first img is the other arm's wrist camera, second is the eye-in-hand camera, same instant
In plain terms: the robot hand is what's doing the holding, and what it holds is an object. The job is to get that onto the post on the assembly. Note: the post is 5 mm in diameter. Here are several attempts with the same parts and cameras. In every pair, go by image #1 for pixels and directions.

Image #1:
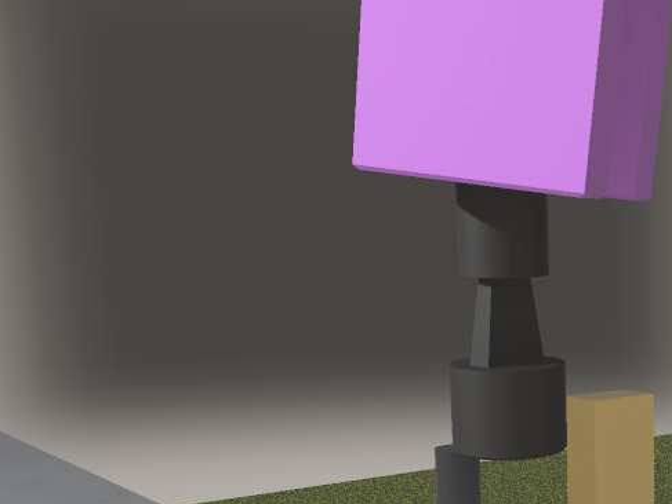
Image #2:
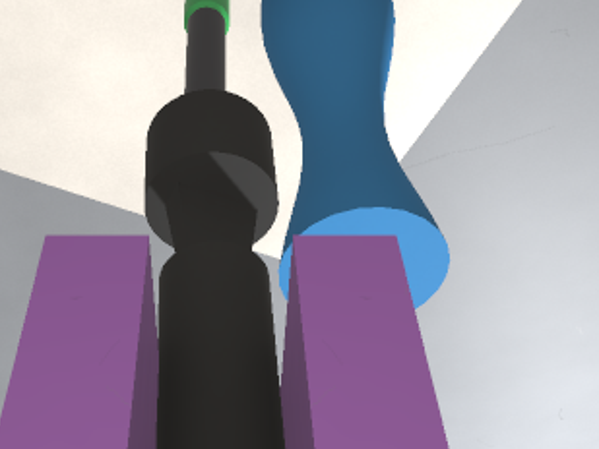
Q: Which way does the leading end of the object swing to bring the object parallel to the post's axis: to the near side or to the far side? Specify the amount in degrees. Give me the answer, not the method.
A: 2° to the near side

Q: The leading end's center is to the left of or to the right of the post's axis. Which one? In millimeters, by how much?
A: 6 mm right
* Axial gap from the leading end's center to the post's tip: 0 mm

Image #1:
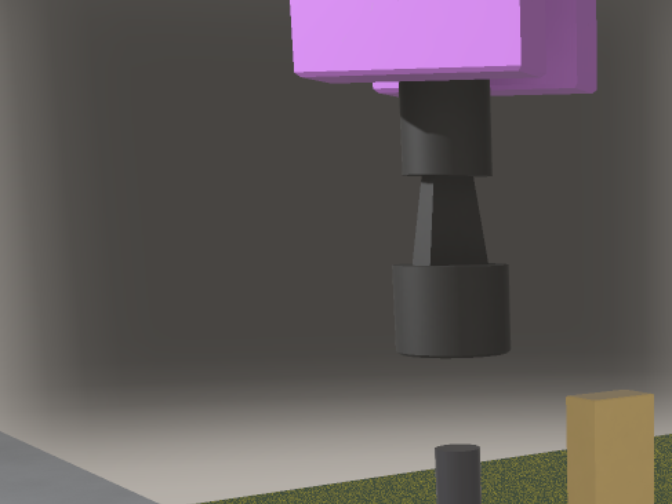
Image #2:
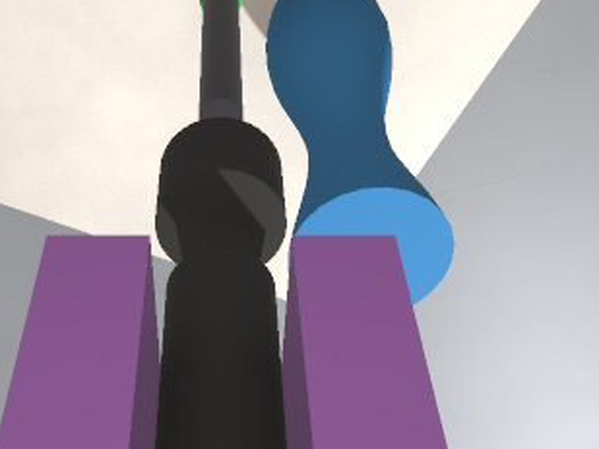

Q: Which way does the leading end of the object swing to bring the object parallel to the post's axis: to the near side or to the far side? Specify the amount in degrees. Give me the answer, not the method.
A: 0°

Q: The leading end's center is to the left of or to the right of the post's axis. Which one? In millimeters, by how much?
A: 0 mm
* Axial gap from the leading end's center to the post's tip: 11 mm

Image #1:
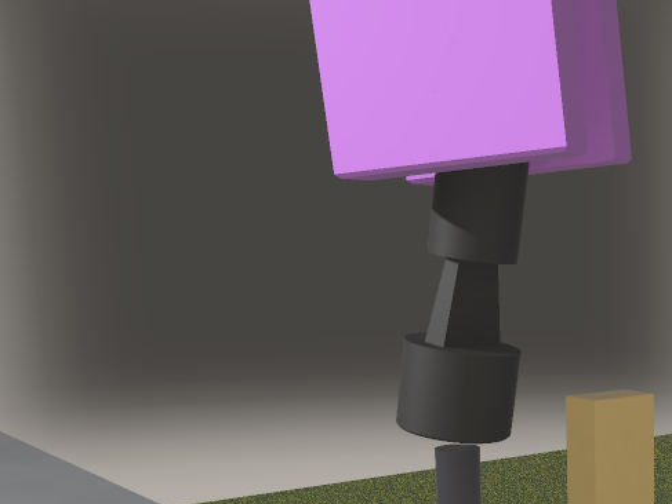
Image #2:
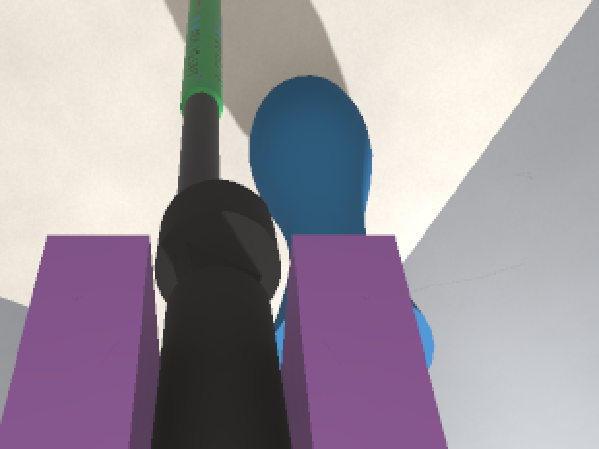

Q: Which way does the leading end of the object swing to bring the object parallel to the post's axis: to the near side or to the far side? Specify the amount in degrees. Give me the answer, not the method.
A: 4° to the near side

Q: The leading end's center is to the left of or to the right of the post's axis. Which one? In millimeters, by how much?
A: 0 mm
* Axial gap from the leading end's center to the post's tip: 2 mm
